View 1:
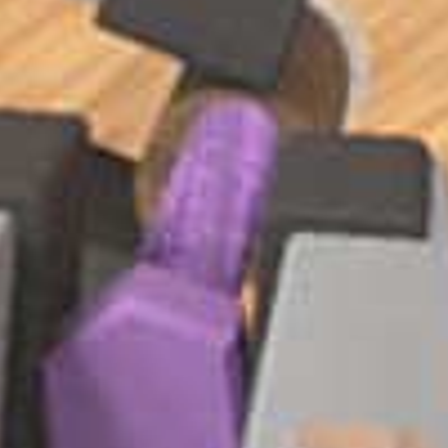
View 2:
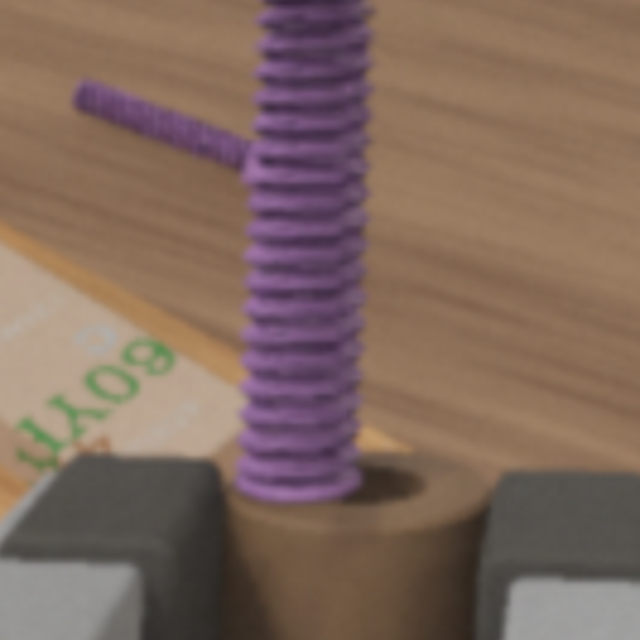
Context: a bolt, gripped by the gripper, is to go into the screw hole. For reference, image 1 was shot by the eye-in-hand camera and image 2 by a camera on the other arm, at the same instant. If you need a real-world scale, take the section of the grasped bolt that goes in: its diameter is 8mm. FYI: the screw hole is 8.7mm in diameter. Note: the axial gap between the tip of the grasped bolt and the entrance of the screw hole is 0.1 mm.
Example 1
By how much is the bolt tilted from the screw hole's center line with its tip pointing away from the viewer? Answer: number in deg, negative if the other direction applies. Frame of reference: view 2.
0
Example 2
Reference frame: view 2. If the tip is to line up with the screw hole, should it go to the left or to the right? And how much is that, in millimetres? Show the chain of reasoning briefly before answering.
Tip at (297, 486), screw hole at (360, 484)
Gap along the axis ≈ 0.1 mm
Pushed straight in, it lands at (297, 488)
Its miss has a component of 62.6 px to the left
Scale that way ≈ 15.81 px/mm
Offset = 62.6 / 15.81 = 4.0 mm
So: 4.0 mm right
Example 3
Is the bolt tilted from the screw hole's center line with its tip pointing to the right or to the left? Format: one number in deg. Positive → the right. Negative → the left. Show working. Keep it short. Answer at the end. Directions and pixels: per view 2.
Tip at (297, 486)
30 mm back along its center line: (316, 13)
If it were straight, that would be at (316, 13)
The difference has a component of 0.0 px to the left
At about 15.85 px/mm, that's 0.0 / 15.85 = 0.0 mm
Its tail end leans asin(0.0 / 30) = 0° that way
So: 0
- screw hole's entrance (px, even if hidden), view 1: (233, 188)
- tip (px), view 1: (234, 142)
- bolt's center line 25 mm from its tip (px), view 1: (201, 240)
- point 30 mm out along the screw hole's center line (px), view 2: (379, 15)
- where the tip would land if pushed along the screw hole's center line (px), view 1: (234, 141)
